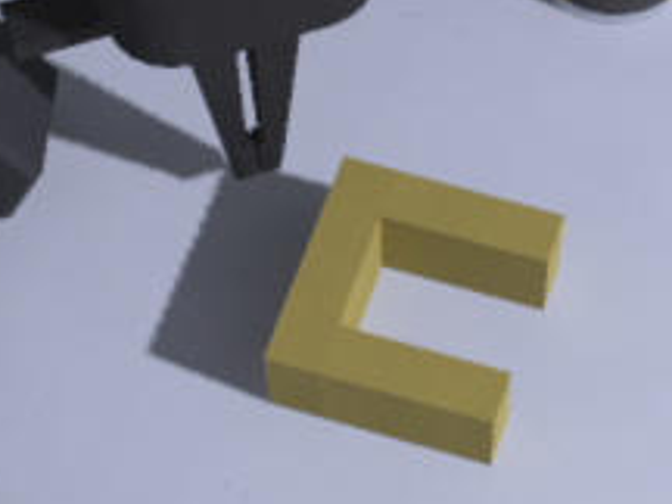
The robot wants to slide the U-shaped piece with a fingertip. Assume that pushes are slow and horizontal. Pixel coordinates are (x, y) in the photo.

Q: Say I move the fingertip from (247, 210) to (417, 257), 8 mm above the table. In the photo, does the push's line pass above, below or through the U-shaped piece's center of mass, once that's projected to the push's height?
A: Above it

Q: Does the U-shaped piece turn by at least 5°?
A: Yes
